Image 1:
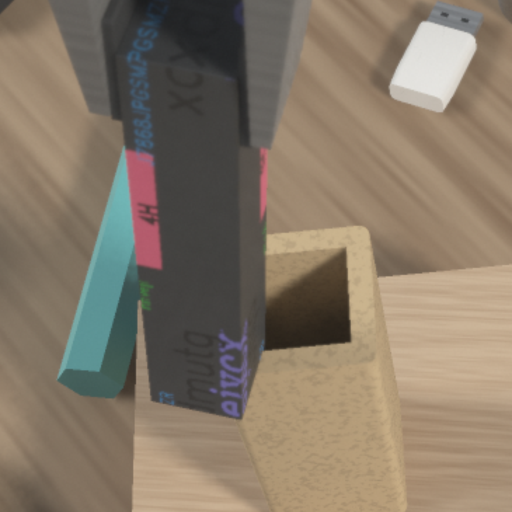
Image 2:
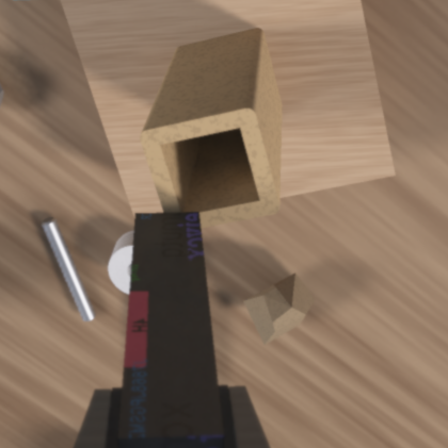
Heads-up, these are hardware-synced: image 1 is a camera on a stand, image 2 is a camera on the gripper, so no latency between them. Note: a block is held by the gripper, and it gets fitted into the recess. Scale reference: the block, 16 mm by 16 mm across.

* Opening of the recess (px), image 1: (293, 299)
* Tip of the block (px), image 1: (209, 372)
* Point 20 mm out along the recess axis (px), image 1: (277, 240)
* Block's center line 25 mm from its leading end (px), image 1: (205, 292)
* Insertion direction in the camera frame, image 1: [0.05, 0.53, 0.85]
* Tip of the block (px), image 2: (167, 241)
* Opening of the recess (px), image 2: (210, 173)
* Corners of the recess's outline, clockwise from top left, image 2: (159, 144), (240, 127), (260, 200), (182, 215)
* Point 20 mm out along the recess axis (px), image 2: (202, 211)
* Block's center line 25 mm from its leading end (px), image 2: (168, 288)
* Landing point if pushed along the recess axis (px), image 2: (169, 235)
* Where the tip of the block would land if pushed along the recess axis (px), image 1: (212, 379)
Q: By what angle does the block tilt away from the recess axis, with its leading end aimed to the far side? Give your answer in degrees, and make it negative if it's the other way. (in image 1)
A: -0.6
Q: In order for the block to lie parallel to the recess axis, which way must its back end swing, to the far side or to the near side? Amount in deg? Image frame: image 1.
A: 0.6° to the near side
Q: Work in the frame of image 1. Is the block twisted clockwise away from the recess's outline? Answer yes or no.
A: Yes
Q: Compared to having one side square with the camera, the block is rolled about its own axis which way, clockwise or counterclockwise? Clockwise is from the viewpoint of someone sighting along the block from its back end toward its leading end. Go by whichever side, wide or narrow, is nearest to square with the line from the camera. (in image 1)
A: Clockwise
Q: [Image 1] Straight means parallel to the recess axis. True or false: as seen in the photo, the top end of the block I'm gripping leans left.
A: False
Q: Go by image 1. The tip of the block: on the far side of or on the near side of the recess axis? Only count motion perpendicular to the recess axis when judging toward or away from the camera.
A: Near side
